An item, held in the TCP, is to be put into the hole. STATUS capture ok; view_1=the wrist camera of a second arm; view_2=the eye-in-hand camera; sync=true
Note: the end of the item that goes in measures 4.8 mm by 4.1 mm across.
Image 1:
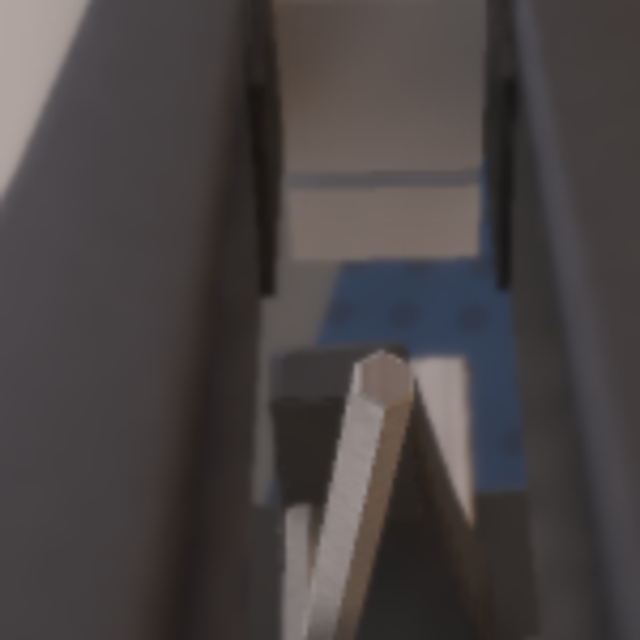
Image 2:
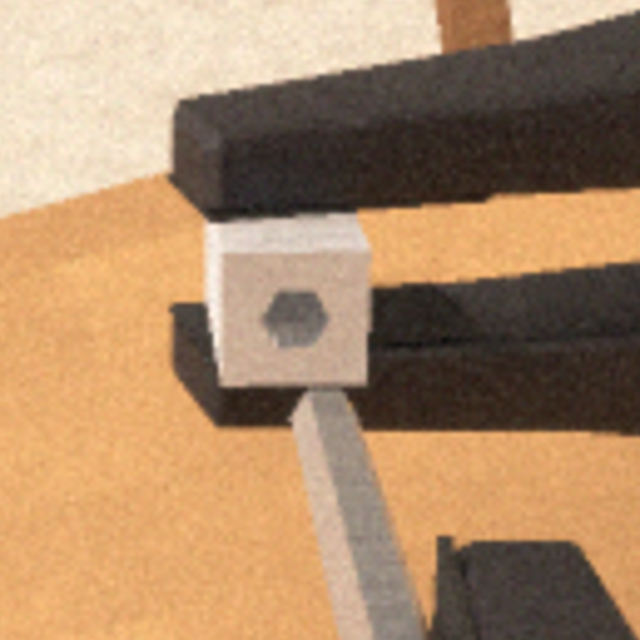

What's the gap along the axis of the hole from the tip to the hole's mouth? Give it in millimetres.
22.1 mm
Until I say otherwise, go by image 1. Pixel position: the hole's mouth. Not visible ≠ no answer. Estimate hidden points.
(384,181)
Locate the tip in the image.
(384,378)
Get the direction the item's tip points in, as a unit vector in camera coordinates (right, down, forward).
[0.13, -0.68, -0.72]
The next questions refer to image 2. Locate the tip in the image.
(324,417)
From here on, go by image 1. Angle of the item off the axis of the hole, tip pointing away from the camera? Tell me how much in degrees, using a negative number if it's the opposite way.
-2
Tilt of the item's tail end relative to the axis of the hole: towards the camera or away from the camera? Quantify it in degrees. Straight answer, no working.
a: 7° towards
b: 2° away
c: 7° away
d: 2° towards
b
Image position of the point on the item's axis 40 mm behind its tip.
(330,620)
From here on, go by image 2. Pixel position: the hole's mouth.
(295,319)
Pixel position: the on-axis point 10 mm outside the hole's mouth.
(307,362)
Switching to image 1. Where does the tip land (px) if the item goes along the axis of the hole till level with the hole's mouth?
(380,181)
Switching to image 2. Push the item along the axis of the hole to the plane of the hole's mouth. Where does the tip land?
(295,316)
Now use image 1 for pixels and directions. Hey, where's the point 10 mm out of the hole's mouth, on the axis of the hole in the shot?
(386,276)
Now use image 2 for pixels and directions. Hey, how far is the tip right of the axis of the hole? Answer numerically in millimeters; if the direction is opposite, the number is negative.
0.1
